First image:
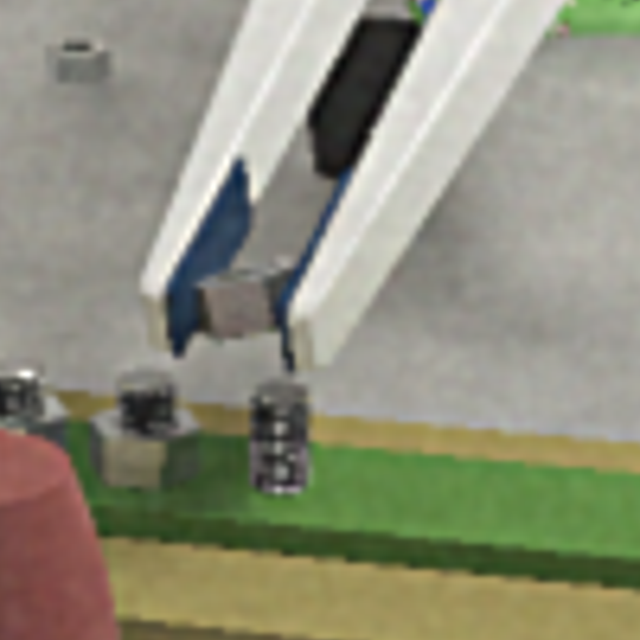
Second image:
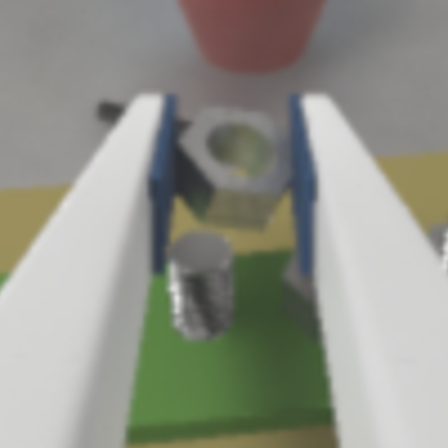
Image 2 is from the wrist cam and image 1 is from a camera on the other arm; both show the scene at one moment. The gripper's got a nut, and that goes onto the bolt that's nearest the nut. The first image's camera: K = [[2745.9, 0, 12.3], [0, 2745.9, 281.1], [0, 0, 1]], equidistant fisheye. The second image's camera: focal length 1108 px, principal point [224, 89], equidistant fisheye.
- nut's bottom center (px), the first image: [256, 326]
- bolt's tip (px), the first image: [281, 390]
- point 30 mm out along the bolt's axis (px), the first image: [287, 161]
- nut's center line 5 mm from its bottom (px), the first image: [247, 287]
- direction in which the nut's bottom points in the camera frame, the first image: [0.23, 0.96, 0.13]
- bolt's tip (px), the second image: [200, 250]
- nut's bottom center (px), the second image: [225, 189]
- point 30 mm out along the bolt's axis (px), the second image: [196, 47]
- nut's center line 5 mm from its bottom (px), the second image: [237, 160]
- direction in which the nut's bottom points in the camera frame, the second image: [-0.28, 0.72, 0.63]
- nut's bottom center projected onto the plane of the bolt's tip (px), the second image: [225, 241]
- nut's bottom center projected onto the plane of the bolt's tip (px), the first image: [255, 391]
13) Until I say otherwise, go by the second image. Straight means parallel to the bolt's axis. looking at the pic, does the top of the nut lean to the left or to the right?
right
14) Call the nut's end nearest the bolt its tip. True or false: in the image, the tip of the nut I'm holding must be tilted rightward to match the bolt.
True
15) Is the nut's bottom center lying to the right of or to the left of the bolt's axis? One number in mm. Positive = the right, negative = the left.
3
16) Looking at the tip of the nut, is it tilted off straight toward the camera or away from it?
Away
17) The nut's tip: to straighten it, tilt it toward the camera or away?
Toward, by 5°.
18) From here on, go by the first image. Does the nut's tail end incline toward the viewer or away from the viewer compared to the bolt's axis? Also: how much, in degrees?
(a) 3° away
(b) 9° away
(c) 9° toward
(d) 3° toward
b
